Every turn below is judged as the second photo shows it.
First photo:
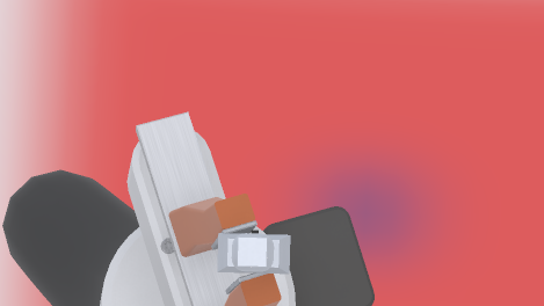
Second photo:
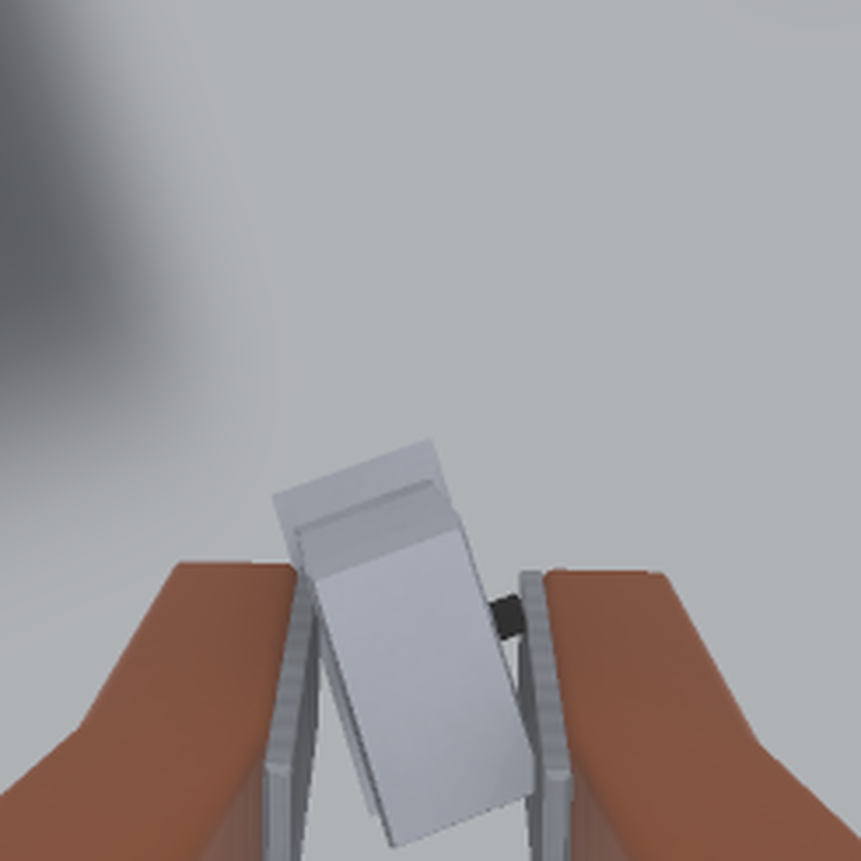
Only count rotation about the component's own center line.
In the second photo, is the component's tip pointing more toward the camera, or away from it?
Away
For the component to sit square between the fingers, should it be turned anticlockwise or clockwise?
Clockwise
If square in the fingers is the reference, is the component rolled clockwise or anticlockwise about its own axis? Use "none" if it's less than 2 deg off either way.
Anticlockwise
